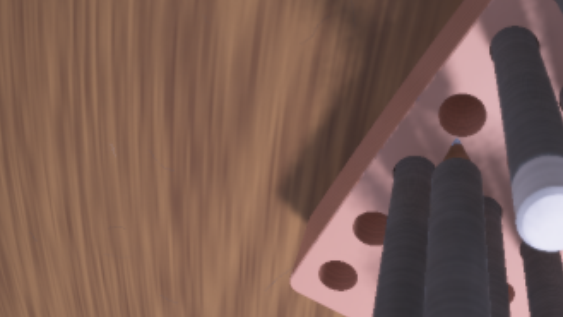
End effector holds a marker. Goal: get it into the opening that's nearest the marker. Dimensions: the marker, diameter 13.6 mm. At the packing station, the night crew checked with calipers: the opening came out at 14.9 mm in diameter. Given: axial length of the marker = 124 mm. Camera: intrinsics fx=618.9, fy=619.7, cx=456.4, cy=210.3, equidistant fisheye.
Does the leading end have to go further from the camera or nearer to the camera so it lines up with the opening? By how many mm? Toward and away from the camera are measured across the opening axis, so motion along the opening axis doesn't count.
Nearer, 5 mm

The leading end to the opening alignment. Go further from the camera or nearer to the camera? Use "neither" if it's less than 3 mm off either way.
Nearer

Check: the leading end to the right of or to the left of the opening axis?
Left

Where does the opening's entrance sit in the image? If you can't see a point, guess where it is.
(462, 115)

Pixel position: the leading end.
(456, 140)

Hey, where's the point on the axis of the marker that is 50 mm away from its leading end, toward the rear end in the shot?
(456, 241)

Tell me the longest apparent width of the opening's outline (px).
49 px

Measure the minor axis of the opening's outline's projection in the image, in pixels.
43 px

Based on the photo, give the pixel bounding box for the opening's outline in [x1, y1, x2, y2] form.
[438, 93, 486, 137]

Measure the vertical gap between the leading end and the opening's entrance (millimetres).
7 mm

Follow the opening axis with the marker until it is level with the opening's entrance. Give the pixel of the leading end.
(456, 129)
